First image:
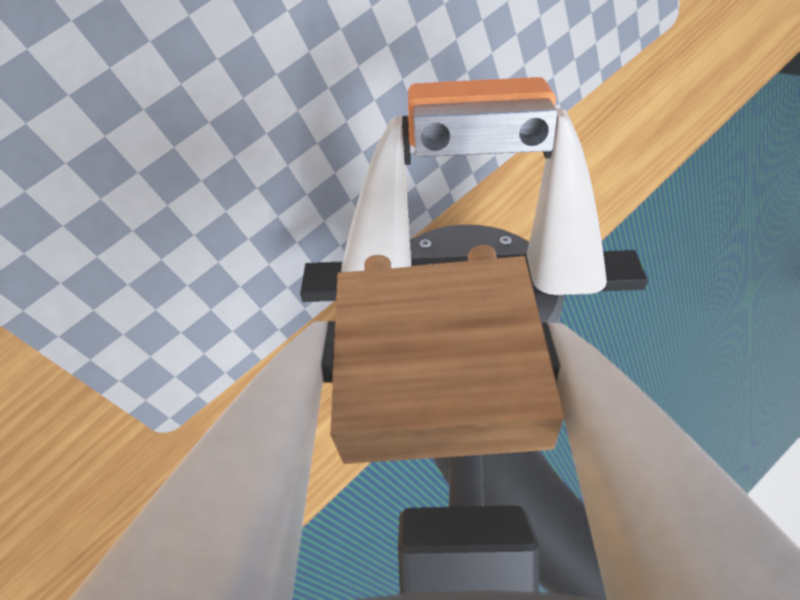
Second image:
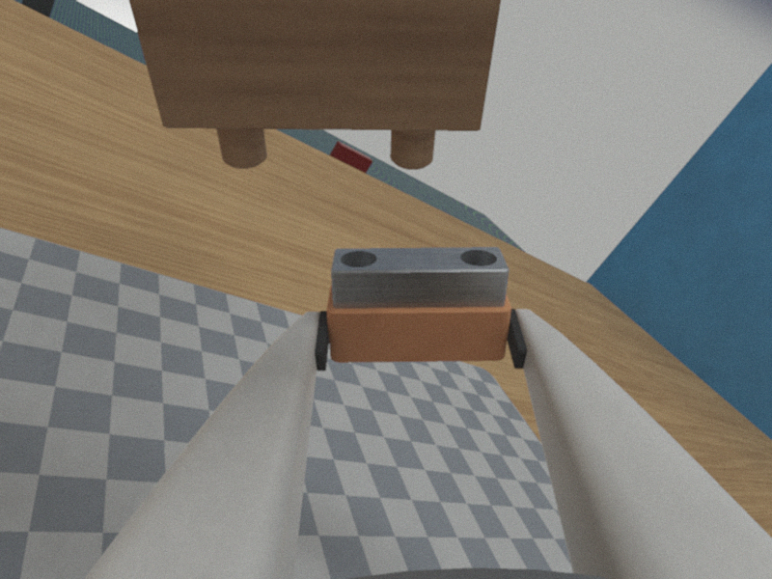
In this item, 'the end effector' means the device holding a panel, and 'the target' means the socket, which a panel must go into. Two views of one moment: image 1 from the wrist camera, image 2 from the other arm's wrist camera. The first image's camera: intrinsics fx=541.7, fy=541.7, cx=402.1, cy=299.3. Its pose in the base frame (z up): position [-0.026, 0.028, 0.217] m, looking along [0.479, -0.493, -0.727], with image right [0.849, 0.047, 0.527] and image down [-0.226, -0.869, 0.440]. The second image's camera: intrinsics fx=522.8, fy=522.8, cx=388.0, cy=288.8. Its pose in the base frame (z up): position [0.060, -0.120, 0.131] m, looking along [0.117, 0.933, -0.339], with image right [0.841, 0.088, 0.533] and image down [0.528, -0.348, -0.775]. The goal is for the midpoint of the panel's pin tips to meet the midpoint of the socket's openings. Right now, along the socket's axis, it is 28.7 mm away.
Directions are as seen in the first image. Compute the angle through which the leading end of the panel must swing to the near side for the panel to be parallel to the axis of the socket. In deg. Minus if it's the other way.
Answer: -12

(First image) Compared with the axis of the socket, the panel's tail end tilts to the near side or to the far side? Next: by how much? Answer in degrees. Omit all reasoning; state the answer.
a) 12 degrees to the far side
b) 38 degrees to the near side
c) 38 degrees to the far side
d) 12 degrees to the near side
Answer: a

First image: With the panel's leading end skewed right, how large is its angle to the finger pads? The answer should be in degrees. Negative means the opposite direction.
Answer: -3

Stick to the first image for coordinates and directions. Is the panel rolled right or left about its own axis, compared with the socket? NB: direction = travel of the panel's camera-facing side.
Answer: left

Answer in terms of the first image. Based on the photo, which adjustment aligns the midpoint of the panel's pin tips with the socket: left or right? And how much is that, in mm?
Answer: right, 19.5 mm

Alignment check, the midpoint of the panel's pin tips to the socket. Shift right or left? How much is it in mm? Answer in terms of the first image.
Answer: right, 19.5 mm

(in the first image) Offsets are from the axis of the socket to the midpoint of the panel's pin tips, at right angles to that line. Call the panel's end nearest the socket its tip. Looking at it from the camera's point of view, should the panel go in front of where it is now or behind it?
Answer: front

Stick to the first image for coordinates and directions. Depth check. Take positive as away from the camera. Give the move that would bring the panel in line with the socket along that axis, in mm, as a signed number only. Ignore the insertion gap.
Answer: -18.2

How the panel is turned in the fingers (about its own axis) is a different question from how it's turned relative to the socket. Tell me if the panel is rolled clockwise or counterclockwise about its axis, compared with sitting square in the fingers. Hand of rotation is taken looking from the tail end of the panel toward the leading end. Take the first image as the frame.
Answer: counterclockwise
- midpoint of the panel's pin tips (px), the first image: [429, 257]
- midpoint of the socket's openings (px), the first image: [484, 134]
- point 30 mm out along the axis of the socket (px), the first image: [498, 185]
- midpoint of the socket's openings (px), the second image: [418, 258]
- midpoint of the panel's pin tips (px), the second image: [329, 160]
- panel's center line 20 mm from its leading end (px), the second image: [322, 30]
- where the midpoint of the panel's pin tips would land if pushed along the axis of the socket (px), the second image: [338, 307]
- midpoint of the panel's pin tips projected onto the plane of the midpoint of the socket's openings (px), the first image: [426, 203]

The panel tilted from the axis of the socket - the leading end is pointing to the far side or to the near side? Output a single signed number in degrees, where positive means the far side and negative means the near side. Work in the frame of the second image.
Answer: 12

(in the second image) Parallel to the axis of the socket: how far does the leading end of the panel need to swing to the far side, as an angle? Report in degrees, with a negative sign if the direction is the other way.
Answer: -12
